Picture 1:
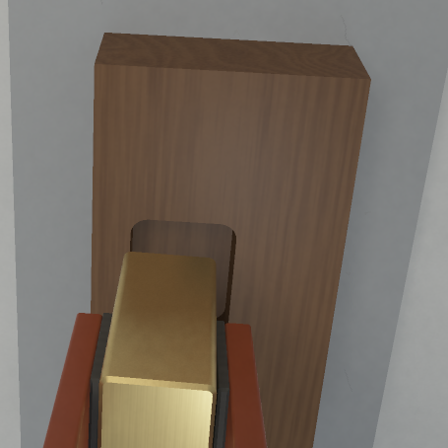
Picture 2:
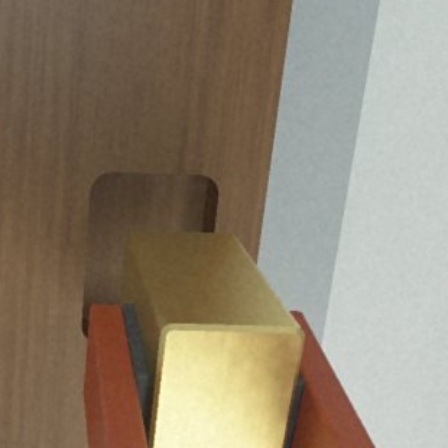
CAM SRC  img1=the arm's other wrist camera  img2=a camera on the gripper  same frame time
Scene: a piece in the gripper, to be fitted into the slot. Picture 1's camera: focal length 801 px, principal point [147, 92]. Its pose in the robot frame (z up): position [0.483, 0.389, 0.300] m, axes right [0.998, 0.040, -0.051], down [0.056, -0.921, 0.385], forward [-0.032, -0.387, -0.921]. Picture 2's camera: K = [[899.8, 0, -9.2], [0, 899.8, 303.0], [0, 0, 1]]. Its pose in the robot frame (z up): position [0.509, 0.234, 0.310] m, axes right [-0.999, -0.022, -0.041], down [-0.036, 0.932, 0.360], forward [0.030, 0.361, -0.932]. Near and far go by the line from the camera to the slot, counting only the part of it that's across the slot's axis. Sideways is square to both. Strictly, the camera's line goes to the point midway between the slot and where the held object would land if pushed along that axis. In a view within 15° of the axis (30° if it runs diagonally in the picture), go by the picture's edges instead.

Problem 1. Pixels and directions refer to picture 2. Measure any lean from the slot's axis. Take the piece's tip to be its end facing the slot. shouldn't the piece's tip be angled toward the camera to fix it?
no

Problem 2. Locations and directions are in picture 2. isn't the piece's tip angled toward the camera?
yes

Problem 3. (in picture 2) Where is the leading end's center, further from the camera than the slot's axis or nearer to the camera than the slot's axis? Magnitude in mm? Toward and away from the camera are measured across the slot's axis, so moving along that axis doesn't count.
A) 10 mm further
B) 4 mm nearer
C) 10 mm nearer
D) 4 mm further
D
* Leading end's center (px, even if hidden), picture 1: [166, 314]
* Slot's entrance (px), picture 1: [180, 286]
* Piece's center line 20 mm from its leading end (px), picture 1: [160, 383]
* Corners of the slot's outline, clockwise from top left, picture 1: [131, 218], [237, 225], [225, 350], [126, 343]
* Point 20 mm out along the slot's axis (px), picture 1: [178, 349]
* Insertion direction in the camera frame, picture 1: [0.05, -0.39, 0.92]
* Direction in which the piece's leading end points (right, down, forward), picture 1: [0.08, -0.35, 0.93]
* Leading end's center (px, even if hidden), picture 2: [172, 310]
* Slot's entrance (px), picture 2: [148, 262]
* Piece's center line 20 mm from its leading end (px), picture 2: [196, 367]
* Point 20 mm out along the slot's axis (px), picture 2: [163, 303]
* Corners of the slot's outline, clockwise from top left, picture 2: [91, 171], [221, 175], [201, 348], [80, 343]
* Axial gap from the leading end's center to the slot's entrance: 14 mm
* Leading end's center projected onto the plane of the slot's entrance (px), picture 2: [161, 282]
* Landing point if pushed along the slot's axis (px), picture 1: [168, 271]
